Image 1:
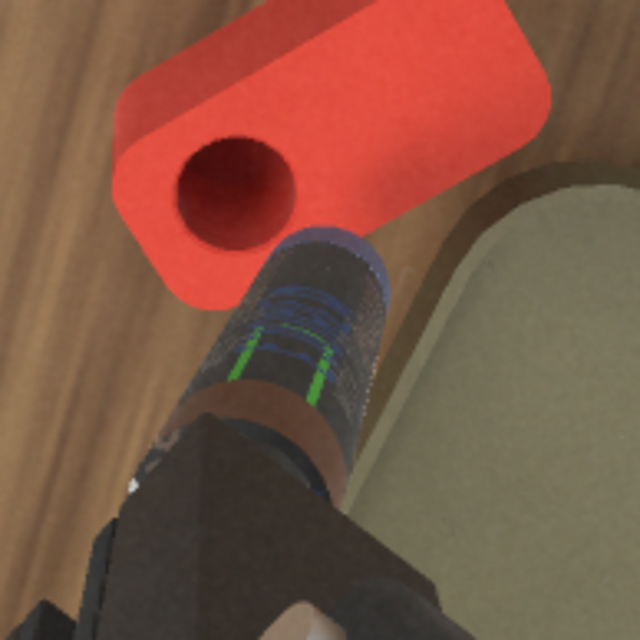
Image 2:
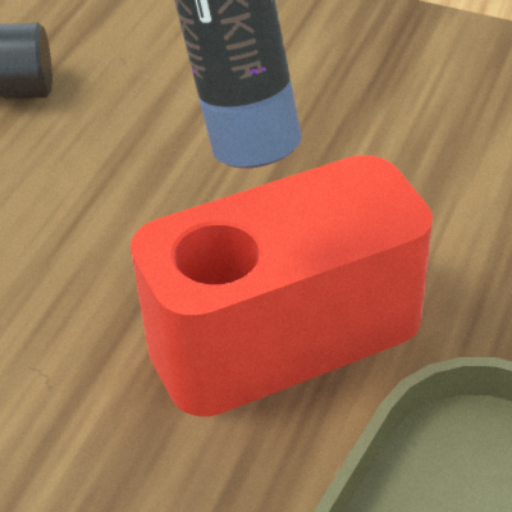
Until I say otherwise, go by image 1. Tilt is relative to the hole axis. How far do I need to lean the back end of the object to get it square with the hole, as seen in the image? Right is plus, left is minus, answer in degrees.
8°
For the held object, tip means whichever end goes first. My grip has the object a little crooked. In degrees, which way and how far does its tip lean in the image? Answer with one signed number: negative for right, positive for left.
-8°
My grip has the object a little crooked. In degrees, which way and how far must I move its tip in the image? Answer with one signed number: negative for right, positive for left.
8°
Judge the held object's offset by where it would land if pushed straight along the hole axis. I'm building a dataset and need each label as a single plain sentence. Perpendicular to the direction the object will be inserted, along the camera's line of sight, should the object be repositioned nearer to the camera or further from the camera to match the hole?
It should be repositioned nearer to the camera.
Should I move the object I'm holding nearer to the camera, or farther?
I should move it nearer.
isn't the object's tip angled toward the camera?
no
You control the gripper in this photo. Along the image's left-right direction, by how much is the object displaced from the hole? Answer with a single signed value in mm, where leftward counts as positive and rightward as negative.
-9.0 mm
